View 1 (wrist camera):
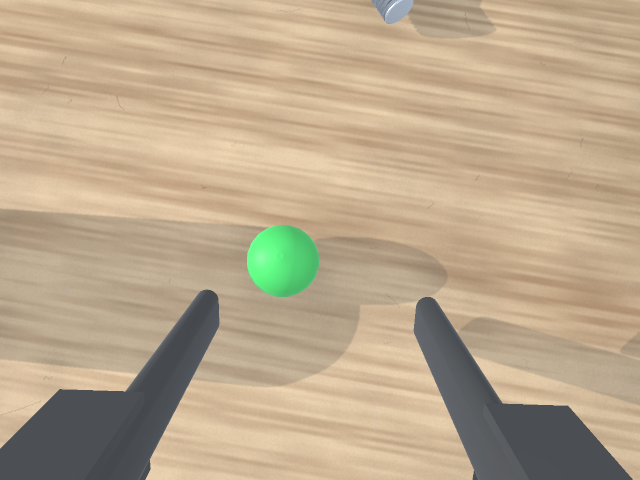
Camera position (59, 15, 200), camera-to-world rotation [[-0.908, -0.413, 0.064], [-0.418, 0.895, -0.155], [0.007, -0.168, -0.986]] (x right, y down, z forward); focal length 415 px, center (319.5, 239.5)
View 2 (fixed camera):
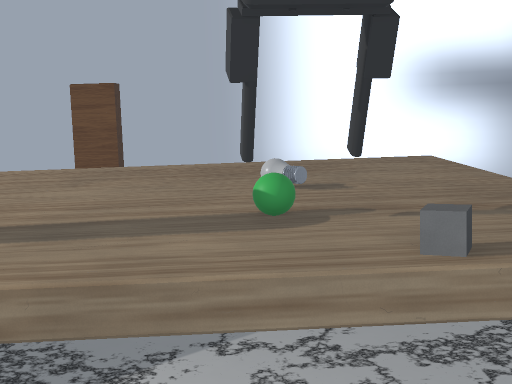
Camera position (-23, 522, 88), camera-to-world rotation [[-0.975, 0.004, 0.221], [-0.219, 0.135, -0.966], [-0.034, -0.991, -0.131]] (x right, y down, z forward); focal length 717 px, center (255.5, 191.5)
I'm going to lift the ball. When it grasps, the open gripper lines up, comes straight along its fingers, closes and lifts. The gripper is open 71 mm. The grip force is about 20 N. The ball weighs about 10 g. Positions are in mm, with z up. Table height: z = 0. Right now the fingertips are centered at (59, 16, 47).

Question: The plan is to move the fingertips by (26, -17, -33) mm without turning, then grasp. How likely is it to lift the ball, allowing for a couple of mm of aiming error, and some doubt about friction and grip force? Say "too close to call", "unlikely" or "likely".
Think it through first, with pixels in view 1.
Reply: Open fingertips: (202, 253) and (359, 258)
Their height above the table: 14 mm
Way in: clear.
The fingers overlap it by 19 mm from their tips.
Width at the pads: 31 mm
Once gripped, the pads press on it head-on.
Weight: about 10 g
Center of mass: (283, 260)
The pads can hold that.
Answer: likely
